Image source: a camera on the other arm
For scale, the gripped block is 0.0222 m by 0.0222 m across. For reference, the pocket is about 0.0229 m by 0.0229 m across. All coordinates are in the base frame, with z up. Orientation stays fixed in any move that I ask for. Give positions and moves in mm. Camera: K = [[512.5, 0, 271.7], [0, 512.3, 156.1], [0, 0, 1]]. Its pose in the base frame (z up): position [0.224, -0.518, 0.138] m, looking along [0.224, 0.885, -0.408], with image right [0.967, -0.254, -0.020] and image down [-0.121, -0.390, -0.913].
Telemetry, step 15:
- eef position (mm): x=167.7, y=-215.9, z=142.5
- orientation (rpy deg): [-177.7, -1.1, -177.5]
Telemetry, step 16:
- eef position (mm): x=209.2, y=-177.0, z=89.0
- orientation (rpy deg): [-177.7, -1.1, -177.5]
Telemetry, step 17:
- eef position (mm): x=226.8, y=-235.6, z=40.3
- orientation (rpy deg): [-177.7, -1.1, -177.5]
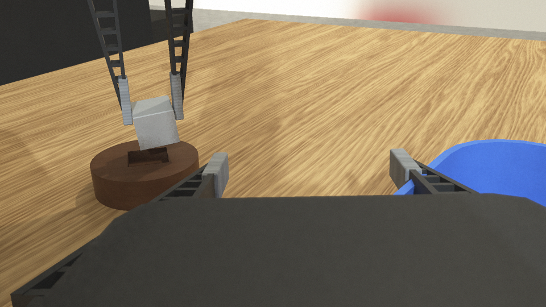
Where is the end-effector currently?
x=226.8, y=-235.6, z=40.3
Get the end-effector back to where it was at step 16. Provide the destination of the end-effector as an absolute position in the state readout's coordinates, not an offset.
x=209.2, y=-177.0, z=89.0
